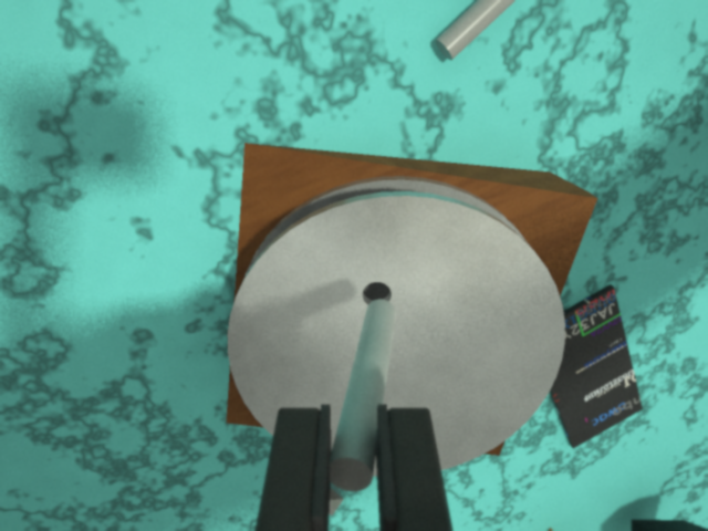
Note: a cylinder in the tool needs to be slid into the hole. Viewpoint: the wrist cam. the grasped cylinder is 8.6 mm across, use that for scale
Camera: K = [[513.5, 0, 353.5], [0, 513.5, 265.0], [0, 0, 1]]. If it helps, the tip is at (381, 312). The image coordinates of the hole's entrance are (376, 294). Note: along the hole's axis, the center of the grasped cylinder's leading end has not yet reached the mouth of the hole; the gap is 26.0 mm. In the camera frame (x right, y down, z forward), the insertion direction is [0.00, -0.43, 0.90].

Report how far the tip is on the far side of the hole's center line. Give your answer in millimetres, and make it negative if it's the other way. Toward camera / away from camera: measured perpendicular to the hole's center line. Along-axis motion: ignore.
-8.6
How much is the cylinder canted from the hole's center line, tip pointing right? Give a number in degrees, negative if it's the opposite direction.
8
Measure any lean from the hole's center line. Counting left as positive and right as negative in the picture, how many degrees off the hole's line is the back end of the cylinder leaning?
8°
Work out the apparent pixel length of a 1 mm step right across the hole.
3.0
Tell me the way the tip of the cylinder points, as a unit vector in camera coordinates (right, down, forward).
[0.15, -0.43, 0.89]
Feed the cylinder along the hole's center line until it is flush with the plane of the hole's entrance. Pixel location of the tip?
(377, 272)
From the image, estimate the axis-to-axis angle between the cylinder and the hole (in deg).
8 degrees
